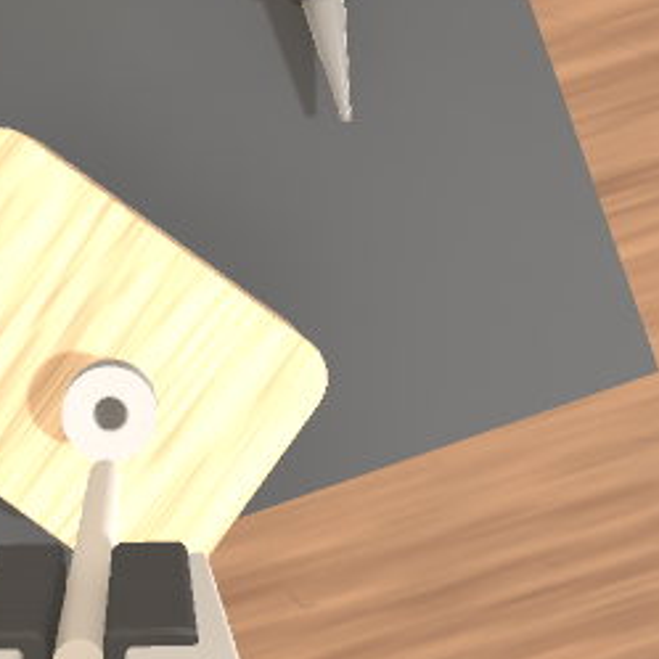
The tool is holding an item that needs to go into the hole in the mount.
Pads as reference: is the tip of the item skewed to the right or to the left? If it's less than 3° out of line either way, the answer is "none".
none

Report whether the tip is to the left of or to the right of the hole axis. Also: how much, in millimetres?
0.8 mm right
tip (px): [104, 476]
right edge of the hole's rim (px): [126, 414]
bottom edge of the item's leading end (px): [104, 492]
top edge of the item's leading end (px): [104, 459]
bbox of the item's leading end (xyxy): [88, 459, 121, 492]
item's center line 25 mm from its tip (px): [97, 527]
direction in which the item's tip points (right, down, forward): [-0.01, 0.01, 1.00]
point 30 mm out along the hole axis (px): [103, 452]
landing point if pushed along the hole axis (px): [113, 415]
